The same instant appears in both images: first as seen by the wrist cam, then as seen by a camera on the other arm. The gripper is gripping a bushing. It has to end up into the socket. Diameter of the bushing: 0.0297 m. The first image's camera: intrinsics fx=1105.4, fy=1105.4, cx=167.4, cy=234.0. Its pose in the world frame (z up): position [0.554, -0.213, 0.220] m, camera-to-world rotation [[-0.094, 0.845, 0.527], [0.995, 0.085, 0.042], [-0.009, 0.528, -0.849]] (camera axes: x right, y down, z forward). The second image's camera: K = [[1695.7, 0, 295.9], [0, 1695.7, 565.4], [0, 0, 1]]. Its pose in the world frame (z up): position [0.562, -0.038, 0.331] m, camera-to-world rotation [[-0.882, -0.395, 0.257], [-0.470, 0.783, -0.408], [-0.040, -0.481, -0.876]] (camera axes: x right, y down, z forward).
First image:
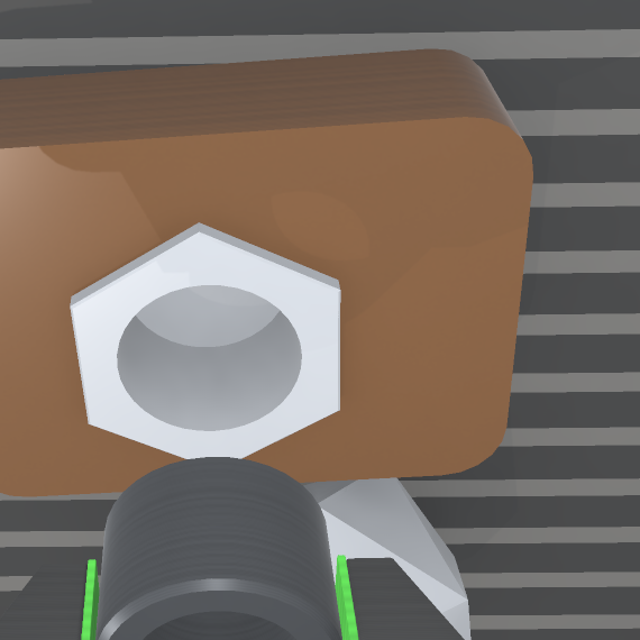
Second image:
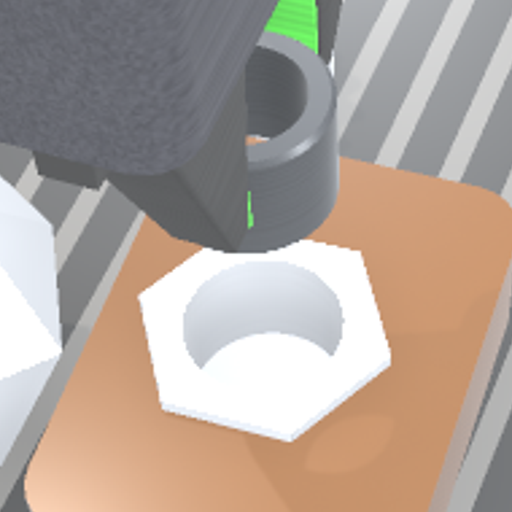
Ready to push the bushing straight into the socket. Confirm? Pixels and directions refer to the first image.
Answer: Yes. It's lined up and straight, so push it straight in.
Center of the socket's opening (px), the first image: [209, 361]
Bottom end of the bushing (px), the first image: [215, 539]
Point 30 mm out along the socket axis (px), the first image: [214, 495]
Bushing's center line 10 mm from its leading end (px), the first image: [217, 599]
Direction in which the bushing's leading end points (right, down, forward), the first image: [0.02, -0.53, 0.85]
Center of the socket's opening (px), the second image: [262, 323]
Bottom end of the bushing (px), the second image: [249, 184]
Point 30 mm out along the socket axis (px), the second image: [252, 216]
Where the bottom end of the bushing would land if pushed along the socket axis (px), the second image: [262, 323]
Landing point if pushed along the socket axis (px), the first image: [209, 361]
